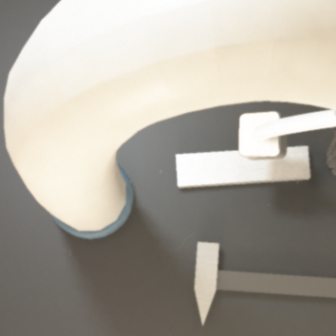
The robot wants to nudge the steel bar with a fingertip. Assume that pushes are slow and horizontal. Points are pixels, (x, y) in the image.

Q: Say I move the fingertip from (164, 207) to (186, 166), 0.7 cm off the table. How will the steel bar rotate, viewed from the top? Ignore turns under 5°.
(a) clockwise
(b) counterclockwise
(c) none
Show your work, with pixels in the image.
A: In the image, it goes mostly up.
The center of mass is at (242, 167).
The push's line passes left of the center of mass.
Pushing up, left of the center of mass, turns it clockwise.
Answer: a
